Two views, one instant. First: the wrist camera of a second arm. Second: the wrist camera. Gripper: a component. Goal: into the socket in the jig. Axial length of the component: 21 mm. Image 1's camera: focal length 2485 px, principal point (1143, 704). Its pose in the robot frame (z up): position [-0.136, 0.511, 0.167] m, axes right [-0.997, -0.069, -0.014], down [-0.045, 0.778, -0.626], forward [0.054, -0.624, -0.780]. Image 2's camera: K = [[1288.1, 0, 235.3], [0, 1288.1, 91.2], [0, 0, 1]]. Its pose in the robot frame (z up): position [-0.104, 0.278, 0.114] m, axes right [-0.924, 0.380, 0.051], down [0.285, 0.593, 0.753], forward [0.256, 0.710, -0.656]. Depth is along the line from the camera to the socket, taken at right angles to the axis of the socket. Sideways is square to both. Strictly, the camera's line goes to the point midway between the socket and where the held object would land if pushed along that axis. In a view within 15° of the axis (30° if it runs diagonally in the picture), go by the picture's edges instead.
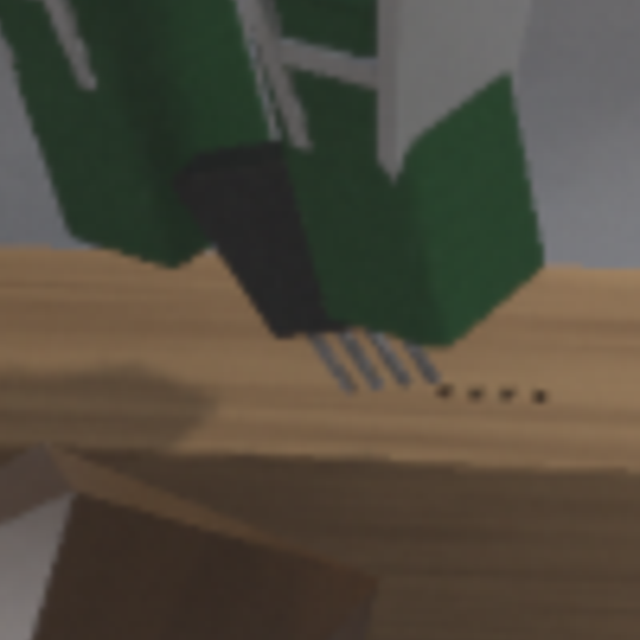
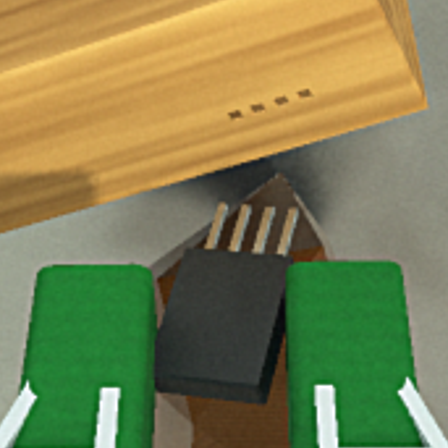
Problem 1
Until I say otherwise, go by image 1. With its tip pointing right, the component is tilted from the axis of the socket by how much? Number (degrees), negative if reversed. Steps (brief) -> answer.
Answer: Tip at (392, 385)
20 mm back along its center line: (250, 167)
If it were straight, that would be at (320, 175)
The difference has a component of 66.2 px left
At about 14.95 px/mm, that's 66.2 / 14.95 = 4.4 mm
Its rear end leans asin(4.4 / 20) = 13° that way, so its tip points right
Final answer: 13
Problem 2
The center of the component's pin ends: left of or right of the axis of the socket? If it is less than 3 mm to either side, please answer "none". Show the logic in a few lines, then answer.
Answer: Tip at (392, 385), socket at (490, 393)
Gap along the axis ≈ 7.1 mm
Pushed straight in, it lands at (415, 452)
Its miss has a component of 89.6 px left
Scale that way ≈ 13.14 px/mm
Offset = 89.6 / 13.14 = 6.8 mm
Final answer: Left
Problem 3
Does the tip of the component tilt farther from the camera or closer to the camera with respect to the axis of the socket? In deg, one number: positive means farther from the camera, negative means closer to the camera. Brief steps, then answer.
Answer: If it were straight, the component would be seen about 49° from end-on
It's seen about 62° from end-on
Its rear end leans 62 - 49 = 13° farther from the camera, so its tip points closer to the camera
Final answer: -13
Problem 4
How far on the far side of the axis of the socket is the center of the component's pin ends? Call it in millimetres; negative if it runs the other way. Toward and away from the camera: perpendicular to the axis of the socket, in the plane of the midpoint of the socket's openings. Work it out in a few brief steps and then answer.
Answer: Image 1: tip at (392, 385), socket at (490, 393)
Image 2: tip at (258, 207), socket at (269, 105)
Let g be the gap along the axis, d the offset away from image 1's camera, and s the offset to the right in image 1
s ≈ -6.8 mm
In image 1 it looks 2.4 mm out along the axis: 0.74 g + 0.67 d + 0.02 s = 2.4
In image 2 it looks 10.4 mm out along the axis: 0.76 g - 0.47 d - 0.45 s = 10.4
Solving: g = 7.1 mm, d = -4.1 mm
Final answer: -4.1
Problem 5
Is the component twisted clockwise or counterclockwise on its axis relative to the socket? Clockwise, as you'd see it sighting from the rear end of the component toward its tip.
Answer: Clockwise
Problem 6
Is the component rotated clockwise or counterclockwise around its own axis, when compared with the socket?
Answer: Clockwise
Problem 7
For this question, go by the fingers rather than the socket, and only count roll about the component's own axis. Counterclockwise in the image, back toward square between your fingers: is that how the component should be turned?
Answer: No
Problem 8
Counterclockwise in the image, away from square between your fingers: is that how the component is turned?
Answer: Yes
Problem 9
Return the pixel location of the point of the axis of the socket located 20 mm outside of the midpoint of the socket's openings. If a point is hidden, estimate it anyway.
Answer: (430, 194)
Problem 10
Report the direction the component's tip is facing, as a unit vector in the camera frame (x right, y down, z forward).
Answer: [0.29, 0.68, 0.68]
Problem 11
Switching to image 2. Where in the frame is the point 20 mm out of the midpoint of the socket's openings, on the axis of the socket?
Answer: (284, 271)
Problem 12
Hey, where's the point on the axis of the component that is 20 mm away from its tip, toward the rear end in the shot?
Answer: (207, 381)
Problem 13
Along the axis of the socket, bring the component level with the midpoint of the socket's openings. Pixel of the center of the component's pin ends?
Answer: (254, 153)
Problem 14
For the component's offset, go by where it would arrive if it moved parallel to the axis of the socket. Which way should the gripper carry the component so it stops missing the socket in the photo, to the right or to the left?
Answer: It should carry it to the right.
